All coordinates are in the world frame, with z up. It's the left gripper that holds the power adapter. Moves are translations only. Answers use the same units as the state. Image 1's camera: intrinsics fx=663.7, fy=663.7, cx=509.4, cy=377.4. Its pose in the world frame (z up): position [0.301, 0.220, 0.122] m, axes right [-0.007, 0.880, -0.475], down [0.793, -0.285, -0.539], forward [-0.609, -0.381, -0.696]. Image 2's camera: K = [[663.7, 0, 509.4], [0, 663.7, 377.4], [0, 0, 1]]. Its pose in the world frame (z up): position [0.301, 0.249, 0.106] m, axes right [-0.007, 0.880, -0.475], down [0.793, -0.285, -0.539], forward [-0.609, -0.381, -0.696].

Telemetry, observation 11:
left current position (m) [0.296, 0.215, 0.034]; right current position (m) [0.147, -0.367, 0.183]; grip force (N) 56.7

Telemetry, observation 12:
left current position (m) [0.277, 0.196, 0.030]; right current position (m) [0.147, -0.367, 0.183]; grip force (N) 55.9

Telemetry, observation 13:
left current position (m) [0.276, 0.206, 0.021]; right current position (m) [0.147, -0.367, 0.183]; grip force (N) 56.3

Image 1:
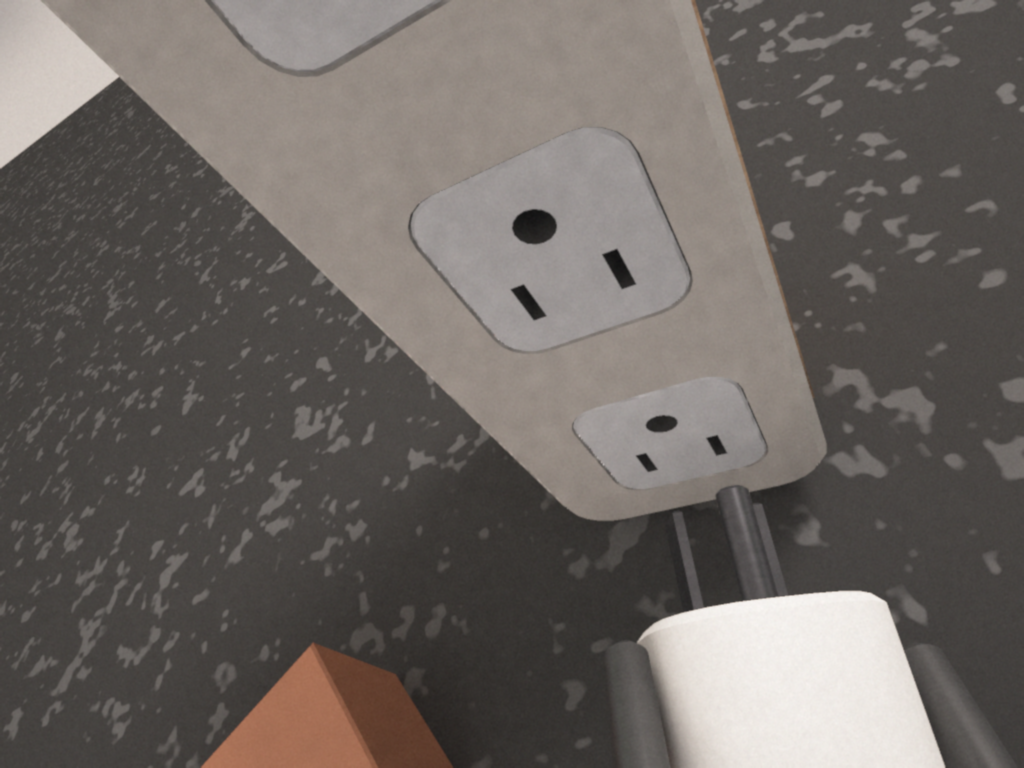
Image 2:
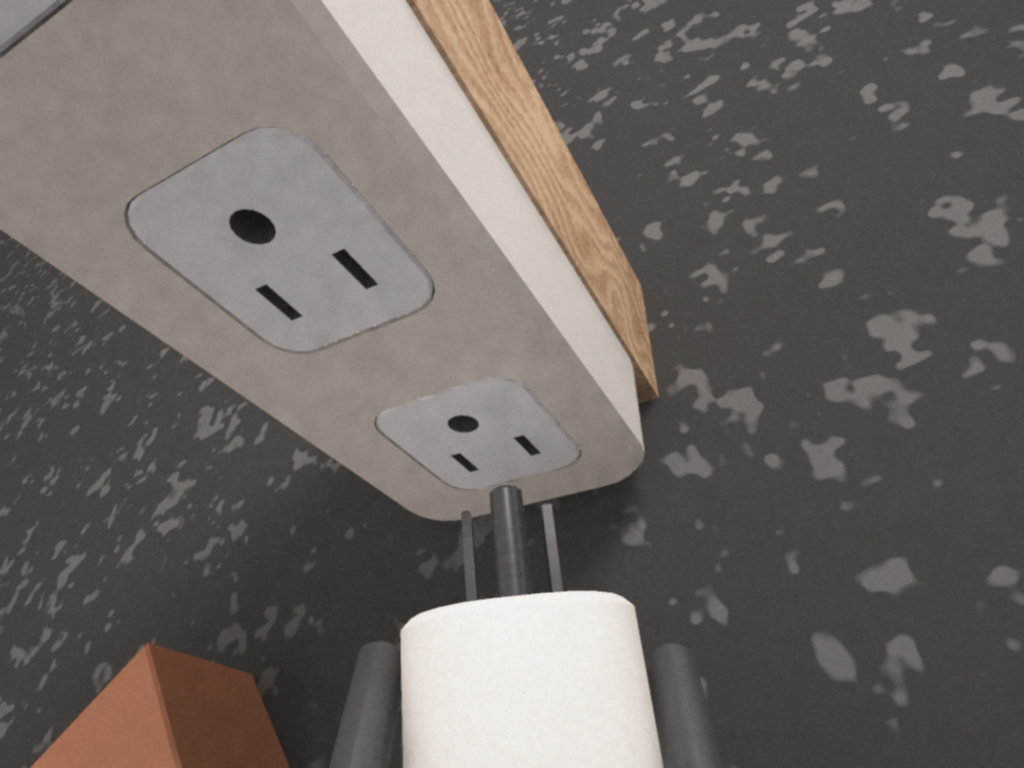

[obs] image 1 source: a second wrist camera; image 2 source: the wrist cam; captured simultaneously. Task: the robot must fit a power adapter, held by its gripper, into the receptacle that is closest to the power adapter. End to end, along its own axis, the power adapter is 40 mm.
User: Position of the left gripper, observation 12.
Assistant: [0.277, 0.196, 0.030]

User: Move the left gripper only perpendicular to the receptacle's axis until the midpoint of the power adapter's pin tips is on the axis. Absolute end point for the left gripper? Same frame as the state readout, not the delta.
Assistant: [0.276, 0.200, 0.019]

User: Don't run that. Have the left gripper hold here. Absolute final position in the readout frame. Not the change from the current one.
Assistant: [0.276, 0.206, 0.021]
